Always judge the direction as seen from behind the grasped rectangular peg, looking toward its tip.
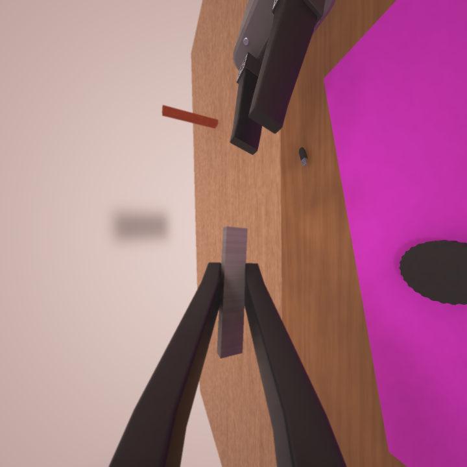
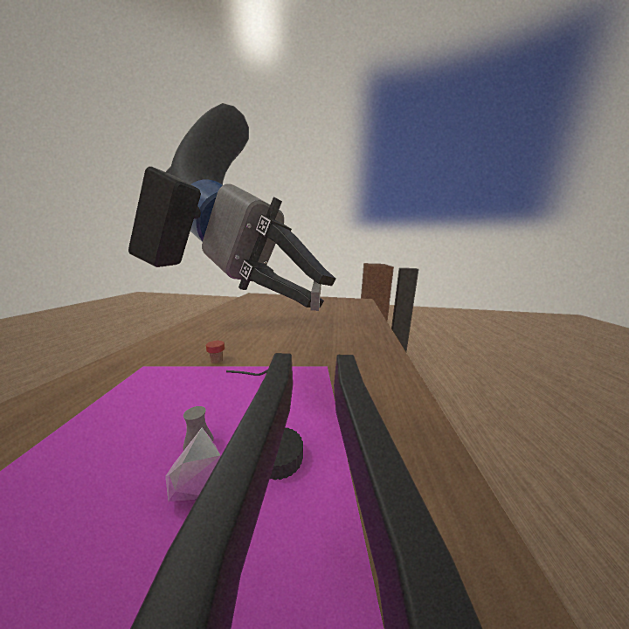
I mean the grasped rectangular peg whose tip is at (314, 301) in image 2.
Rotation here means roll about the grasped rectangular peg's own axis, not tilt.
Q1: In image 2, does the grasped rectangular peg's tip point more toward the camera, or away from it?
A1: Toward
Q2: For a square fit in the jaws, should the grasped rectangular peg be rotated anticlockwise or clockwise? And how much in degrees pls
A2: Anticlockwise, 25 degrees
